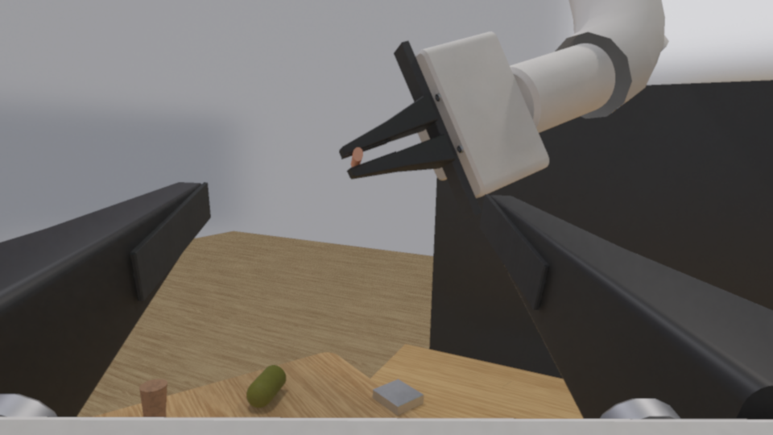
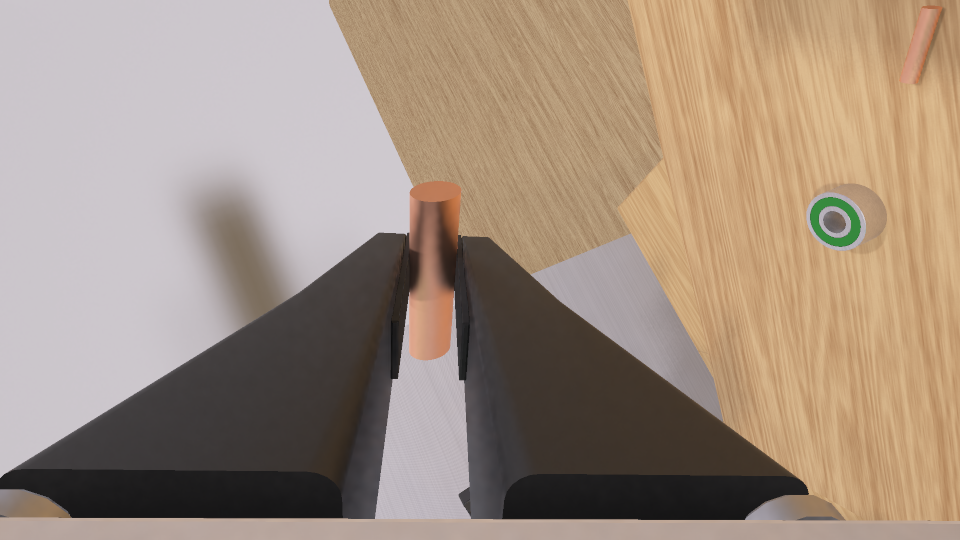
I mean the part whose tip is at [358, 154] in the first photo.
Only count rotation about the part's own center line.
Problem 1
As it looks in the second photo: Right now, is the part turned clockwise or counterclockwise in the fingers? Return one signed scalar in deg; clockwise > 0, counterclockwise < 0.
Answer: -25
